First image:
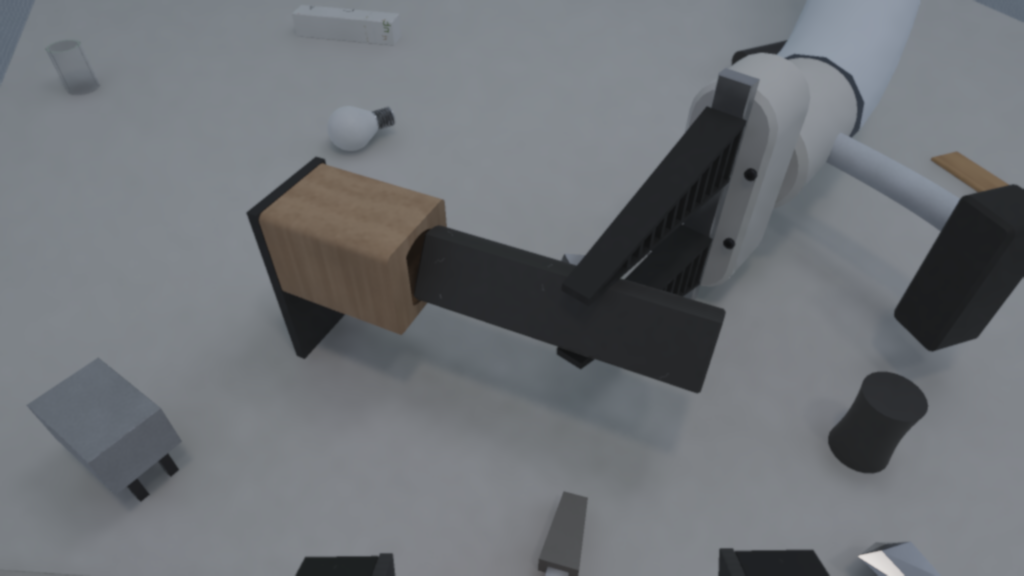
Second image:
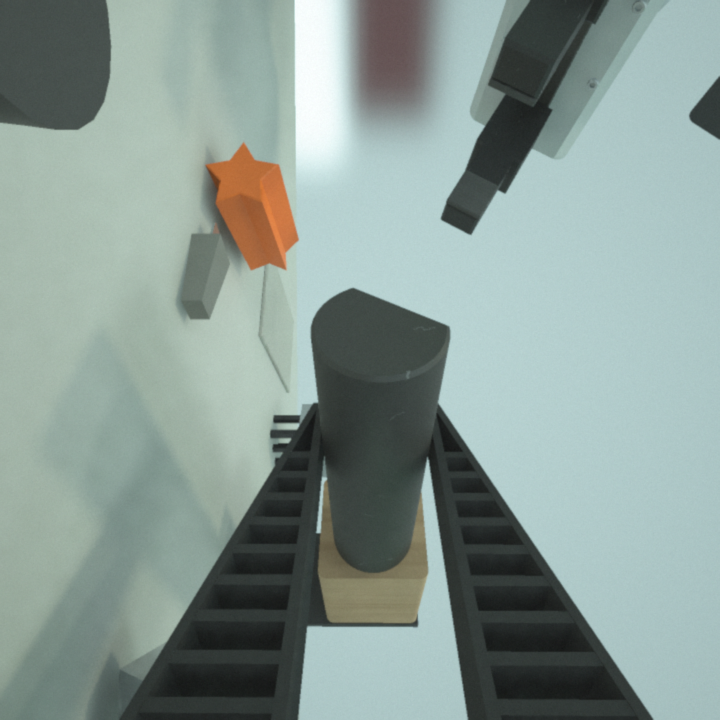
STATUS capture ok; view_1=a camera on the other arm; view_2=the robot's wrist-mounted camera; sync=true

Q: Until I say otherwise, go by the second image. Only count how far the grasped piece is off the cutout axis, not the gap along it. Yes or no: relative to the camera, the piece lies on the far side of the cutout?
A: No
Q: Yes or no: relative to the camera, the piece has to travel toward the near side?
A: No
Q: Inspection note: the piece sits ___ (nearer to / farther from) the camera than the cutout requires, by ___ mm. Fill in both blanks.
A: Nearer to, 3.5 mm
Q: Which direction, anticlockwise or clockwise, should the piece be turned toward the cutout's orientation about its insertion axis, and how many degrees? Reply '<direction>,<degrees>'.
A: anticlockwise,31.8
